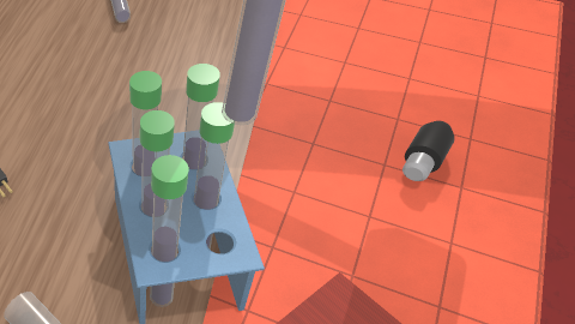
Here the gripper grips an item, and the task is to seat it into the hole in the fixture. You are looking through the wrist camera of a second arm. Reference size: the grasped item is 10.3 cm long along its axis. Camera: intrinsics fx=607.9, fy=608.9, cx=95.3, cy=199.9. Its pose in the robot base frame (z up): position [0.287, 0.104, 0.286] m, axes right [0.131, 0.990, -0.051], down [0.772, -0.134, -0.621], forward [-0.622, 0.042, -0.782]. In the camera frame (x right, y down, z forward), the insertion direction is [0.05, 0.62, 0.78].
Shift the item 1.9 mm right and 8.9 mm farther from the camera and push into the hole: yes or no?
No. Tilt the item's top 7 degrees closer to the camera, pivoting on its tip. Then make that move, and push it straight in.
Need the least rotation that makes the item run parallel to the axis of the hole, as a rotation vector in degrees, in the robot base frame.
[4, 6, 0]
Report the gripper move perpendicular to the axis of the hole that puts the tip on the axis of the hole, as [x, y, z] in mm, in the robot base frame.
[-7.5, 5.3, 0.0]
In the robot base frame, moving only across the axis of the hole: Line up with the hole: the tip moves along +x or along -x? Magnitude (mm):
-x, 7.5 mm
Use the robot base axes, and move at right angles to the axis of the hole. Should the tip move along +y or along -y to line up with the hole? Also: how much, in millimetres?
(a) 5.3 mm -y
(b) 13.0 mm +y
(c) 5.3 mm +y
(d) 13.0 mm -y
c
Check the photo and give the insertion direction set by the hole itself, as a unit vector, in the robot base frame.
[0.00, 0.00, -1.00]
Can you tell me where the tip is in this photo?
[238, 115]
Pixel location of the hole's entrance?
[220, 241]
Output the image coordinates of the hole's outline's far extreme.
[222, 230]
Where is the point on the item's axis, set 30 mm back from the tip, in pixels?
[255, 38]
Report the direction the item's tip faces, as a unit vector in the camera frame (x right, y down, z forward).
[-0.01, 0.70, 0.71]
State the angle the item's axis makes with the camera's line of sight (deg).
54 degrees
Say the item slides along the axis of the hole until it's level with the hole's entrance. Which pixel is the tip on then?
[213, 256]
